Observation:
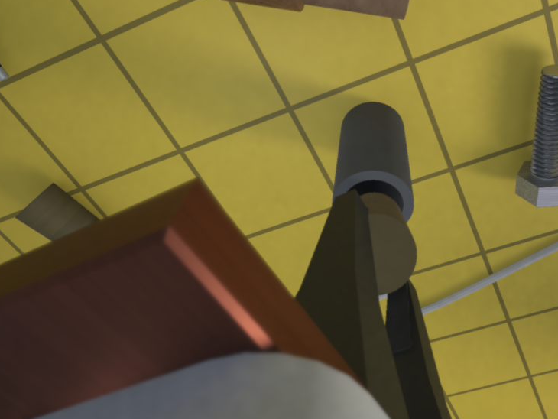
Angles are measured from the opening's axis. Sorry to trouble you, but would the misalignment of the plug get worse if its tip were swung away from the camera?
Yes

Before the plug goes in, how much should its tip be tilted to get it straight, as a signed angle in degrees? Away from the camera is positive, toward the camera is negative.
-25°
